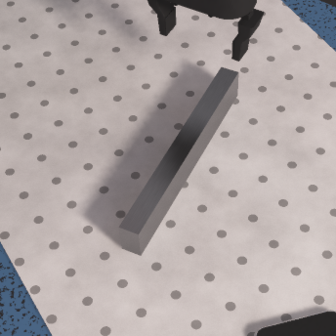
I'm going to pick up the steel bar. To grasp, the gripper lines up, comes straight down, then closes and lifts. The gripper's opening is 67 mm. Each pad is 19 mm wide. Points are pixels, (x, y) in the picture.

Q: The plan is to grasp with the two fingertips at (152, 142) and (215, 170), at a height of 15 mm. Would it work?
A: Yes
